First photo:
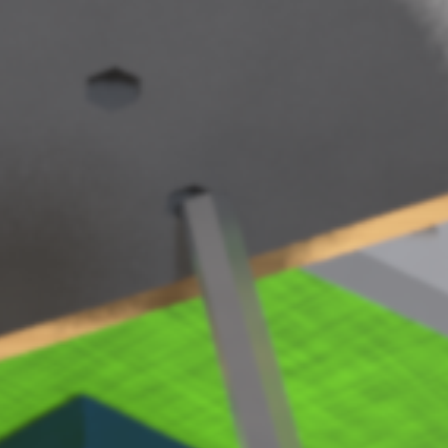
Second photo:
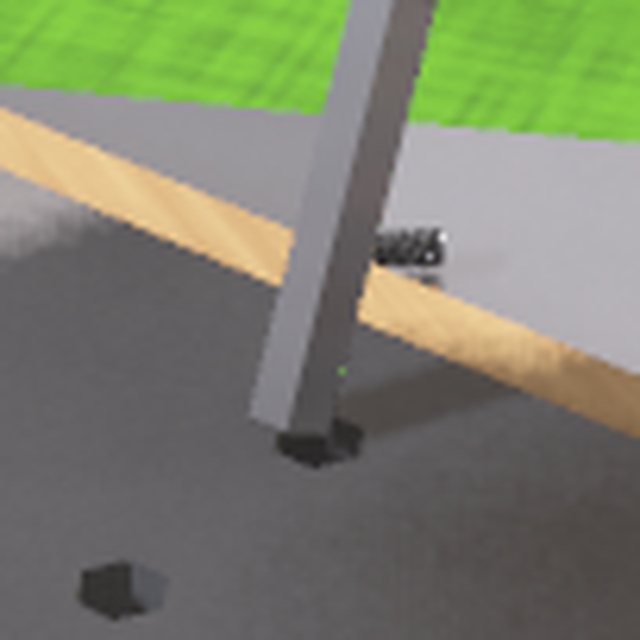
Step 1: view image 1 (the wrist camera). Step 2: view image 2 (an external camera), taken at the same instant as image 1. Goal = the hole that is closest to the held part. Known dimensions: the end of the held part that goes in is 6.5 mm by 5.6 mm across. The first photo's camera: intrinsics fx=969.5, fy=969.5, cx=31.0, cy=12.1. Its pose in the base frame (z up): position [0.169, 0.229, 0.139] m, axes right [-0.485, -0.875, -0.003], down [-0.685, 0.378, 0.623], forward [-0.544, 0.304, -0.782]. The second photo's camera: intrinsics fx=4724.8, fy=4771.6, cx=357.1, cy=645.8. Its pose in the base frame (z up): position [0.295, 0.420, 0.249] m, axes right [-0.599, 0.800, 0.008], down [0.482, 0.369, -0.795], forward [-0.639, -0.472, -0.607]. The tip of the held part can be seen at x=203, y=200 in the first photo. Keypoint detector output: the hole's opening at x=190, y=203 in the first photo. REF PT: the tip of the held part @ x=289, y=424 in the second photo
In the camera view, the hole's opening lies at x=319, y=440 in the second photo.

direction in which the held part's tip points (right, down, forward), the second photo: [-0.24, 0.91, 0.34]
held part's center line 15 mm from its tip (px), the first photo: x=237, y=325
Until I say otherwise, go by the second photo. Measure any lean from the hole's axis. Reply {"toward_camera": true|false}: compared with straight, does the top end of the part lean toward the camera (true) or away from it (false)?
{"toward_camera": false}
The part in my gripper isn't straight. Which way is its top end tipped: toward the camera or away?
Away from the camera.
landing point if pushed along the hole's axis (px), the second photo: x=289, y=436
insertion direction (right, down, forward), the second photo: [-0.01, 0.79, 0.61]
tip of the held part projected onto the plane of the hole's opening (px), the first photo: x=202, y=194
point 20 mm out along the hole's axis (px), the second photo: x=320, y=193
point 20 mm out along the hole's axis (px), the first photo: x=214, y=349
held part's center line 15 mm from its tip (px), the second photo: x=339, y=219
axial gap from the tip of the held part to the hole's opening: 1.0 mm
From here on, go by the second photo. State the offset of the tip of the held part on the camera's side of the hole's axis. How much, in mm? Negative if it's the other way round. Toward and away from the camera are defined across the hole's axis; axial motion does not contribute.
-0.4
